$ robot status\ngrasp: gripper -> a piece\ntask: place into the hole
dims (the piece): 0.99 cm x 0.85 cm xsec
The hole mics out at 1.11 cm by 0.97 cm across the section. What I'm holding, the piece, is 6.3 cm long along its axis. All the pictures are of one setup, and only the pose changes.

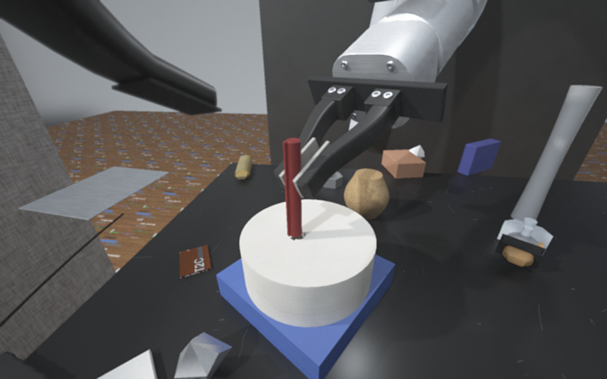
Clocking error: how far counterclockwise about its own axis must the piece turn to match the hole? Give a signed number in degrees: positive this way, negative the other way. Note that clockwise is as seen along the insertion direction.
21
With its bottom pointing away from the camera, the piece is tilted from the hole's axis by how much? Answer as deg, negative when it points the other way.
0
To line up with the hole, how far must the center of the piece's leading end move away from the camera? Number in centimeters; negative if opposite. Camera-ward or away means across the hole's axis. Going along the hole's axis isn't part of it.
0.18
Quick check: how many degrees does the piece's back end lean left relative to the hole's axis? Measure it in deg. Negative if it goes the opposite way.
0
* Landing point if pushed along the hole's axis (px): (295, 236)

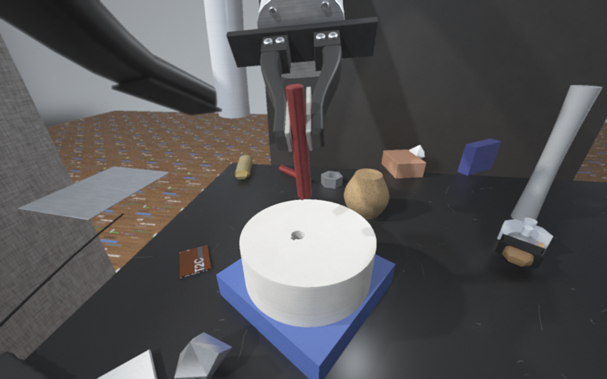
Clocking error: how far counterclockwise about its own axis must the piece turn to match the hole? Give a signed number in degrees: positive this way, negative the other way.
-19
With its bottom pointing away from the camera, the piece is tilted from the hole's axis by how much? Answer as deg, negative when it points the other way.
4
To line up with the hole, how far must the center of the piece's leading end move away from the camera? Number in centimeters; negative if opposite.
0.08
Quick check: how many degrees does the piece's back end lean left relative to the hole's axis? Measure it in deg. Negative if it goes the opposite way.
4
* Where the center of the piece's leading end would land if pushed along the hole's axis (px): (305, 235)

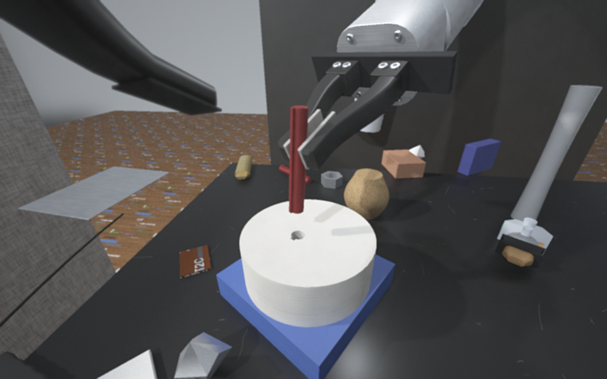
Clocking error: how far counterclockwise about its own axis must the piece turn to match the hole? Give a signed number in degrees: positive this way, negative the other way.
14
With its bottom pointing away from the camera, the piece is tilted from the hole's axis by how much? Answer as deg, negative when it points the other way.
-3
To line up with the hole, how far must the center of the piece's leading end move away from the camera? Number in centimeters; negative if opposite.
0.02
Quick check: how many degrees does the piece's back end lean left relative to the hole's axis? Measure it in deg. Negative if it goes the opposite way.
-3
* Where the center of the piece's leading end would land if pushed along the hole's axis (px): (297, 234)

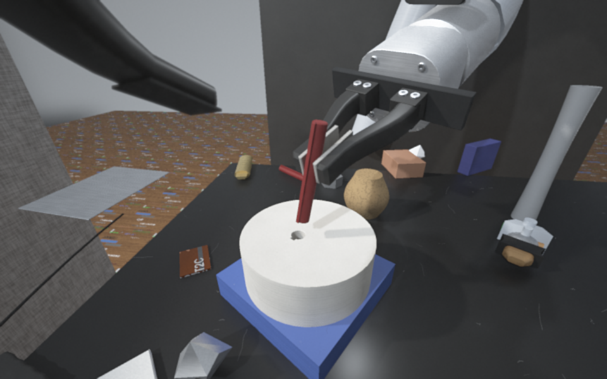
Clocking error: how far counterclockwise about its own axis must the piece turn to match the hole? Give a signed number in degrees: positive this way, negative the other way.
2
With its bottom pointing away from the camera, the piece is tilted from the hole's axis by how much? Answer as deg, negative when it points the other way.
0
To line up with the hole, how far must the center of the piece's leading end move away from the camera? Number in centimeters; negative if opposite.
0.13
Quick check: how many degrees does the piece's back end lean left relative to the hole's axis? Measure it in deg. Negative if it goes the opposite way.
-9
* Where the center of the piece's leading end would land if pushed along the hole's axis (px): (302, 235)

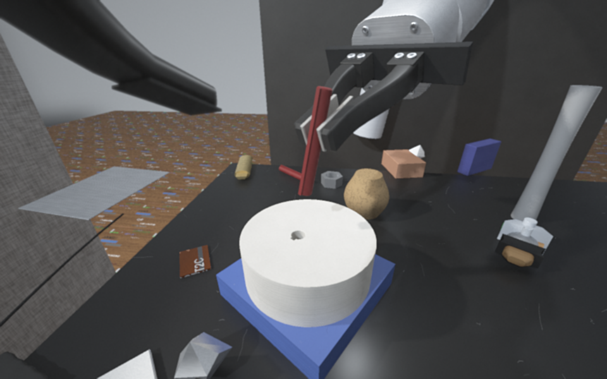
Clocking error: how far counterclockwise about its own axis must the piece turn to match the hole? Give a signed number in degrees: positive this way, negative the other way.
0
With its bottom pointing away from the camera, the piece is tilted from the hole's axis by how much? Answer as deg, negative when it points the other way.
-2
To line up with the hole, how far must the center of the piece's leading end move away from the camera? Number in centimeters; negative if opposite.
-0.57
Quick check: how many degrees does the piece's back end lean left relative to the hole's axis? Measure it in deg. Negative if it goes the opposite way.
-10
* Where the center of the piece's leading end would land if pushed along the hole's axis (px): (305, 229)

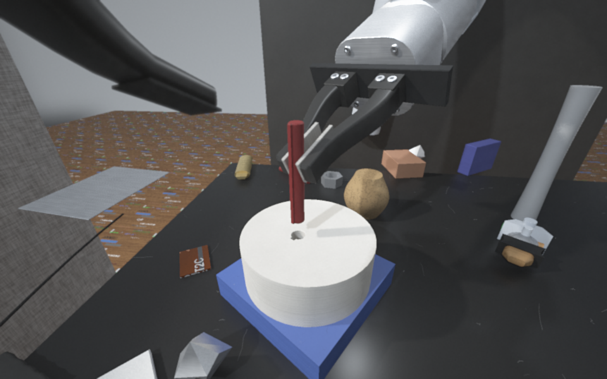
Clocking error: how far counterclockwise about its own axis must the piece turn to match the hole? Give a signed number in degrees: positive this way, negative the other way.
0
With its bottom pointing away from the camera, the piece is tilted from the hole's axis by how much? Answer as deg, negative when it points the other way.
0
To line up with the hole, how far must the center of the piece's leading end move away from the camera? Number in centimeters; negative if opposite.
0.00
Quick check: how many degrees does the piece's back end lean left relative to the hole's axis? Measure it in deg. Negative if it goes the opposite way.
0
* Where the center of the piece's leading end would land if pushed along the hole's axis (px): (298, 234)

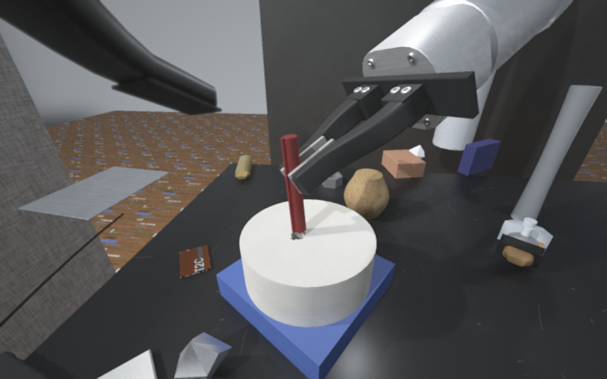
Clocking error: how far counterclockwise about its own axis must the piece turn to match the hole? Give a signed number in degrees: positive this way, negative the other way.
18
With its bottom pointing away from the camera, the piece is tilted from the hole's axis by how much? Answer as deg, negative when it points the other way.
-4
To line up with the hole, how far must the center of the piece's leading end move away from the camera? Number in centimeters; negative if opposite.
-0.16
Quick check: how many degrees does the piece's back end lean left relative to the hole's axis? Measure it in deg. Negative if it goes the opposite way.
4
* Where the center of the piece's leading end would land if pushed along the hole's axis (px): (300, 233)
